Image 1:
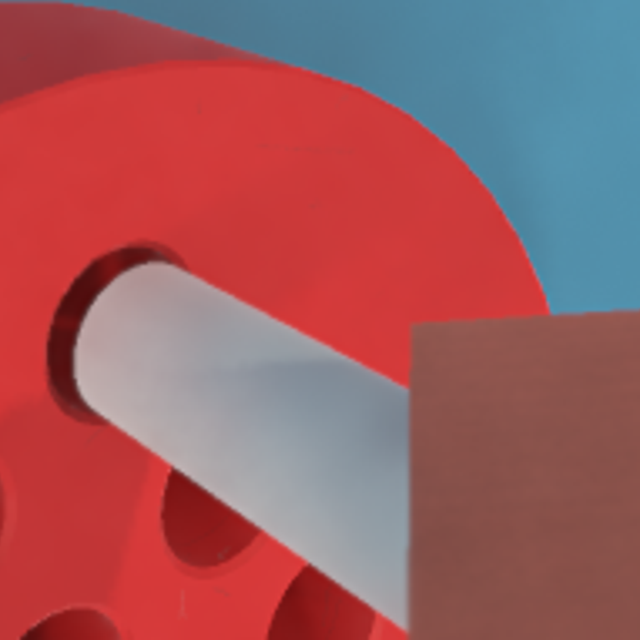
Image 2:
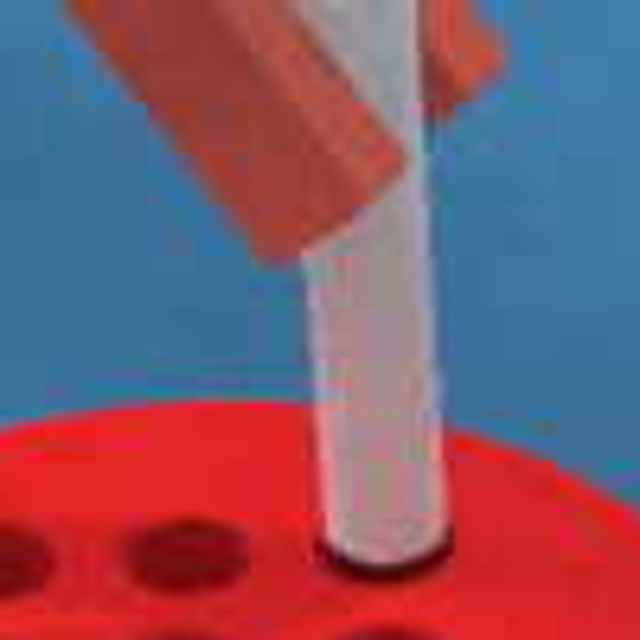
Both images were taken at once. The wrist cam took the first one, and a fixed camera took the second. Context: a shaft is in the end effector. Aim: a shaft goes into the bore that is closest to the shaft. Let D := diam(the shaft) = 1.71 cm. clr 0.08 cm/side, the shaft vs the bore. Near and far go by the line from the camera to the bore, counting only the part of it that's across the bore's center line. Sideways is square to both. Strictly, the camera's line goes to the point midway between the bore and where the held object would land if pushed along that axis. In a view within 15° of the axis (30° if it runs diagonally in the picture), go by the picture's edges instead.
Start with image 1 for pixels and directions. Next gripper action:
It's lined up and straight, so slide it straight in.
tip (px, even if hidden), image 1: (132, 334)
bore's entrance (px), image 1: (123, 331)
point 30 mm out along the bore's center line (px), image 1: (275, 425)
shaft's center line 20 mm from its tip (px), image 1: (230, 394)
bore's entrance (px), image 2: (384, 543)
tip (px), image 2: (386, 537)
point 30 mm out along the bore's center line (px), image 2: (372, 363)
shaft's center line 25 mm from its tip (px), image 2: (376, 388)
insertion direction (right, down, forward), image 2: [0.02, 0.68, 0.73]
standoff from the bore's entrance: 1 mm
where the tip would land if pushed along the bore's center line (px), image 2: (387, 545)
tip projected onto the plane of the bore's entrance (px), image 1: (126, 331)
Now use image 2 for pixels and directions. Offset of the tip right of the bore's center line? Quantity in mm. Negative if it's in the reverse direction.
0
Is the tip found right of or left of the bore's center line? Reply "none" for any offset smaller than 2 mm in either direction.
none
